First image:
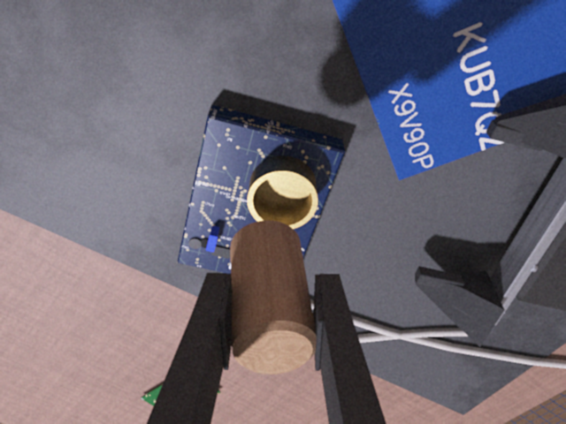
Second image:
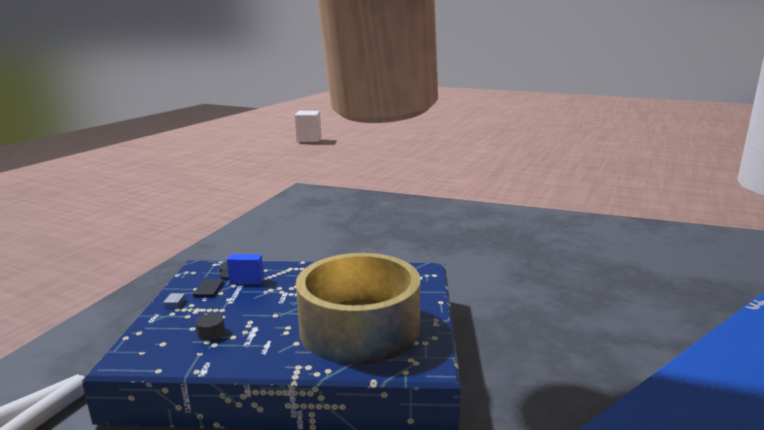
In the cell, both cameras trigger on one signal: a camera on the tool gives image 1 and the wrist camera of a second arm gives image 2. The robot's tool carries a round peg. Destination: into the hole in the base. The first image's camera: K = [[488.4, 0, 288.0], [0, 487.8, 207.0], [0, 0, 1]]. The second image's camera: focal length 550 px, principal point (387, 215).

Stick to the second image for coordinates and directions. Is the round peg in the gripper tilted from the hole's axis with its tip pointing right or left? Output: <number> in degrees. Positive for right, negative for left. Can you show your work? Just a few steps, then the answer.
Tip at (385, 108)
20 mm back along its center line: (378, 24)
If it were straight, that would be at (384, 22)
The difference has a component of 6.4 px left
At about 4.3 px/mm, that's 6.4 / 4.3 = 1.5 mm
Its tail end leans asin(1.5 / 20) = 4° that way, so its tip points right
Final answer: 4

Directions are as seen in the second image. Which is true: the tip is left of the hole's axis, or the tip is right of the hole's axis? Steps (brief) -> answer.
Tip at (385, 108), hole at (358, 278)
Gap along the axis ≈ 42.9 mm
Pushed straight in, it lands at (386, 265)
Its miss has a component of 28.8 px right
Scale that way ≈ 3.73 px/mm
Offset = 28.8 / 3.73 = 7.7 mm
Final answer: right

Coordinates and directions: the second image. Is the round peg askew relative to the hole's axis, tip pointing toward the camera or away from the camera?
away

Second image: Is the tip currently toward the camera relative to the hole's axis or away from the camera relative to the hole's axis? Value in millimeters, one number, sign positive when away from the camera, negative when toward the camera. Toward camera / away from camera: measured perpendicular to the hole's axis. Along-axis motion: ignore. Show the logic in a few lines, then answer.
The second image: tip at (385, 108), hole at (358, 278)
The first image: tip at (265, 243), hole at (282, 201)
Let g be the gap along the axis, d the offset away from the second image's camera, and s the offset to the right in the second image
s ≈ 7.7 mm
In the second image it looks 41.6 mm out along the axis: 0.89 g + 0.46 d - 0.01 s = 41.6
In the first image it looks -6.2 mm across the axis (right is positive): -0.98 d + 0.18 s = -6.2
Solving: g = 42.8 mm, d = 7.7 mm
Final answer: 7.7
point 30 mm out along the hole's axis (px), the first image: (281, 241)
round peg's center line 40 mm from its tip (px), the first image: (273, 329)
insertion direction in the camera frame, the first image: [0.00, -0.55, 0.83]
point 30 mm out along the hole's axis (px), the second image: (354, 167)
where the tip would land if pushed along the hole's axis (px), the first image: (269, 184)
